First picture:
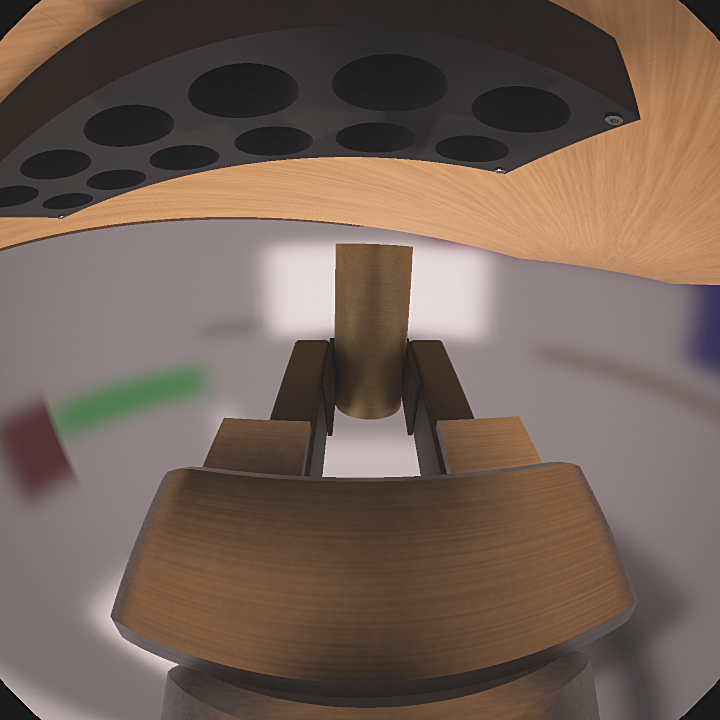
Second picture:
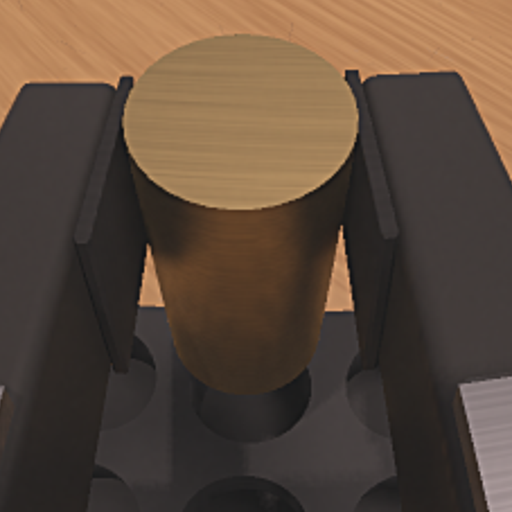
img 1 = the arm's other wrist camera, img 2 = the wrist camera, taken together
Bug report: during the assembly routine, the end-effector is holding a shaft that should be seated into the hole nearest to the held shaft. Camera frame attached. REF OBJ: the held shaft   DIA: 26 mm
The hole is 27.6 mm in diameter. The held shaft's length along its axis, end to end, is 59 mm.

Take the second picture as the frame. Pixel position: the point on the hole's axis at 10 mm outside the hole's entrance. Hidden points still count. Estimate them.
[248, 374]

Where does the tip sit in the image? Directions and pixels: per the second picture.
[245, 328]

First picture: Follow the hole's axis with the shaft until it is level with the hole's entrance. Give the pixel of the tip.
[374, 139]

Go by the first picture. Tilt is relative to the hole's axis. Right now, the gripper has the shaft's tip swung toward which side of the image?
Right

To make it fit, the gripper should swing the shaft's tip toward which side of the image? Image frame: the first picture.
Left

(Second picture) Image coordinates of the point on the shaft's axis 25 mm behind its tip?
[244, 262]

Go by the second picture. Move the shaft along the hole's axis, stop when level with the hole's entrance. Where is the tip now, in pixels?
[252, 385]

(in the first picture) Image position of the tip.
[374, 244]

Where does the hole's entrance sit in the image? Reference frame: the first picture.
[375, 139]

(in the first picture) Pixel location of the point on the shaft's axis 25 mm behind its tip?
[371, 316]

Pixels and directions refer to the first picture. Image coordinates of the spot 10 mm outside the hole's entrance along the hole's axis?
[376, 164]

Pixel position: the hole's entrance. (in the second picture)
[250, 386]

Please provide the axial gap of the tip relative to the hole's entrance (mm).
38.9

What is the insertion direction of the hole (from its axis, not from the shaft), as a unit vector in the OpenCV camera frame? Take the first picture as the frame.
[0.00, -0.95, -0.31]

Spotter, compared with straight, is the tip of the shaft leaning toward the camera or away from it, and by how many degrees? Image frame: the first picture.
Toward the camera, 2.8°

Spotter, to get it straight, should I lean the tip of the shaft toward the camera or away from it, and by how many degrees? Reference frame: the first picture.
Away from the camera, 2.8°

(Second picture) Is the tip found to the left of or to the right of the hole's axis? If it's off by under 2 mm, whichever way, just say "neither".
neither

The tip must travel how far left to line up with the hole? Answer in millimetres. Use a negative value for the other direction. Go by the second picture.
0.6
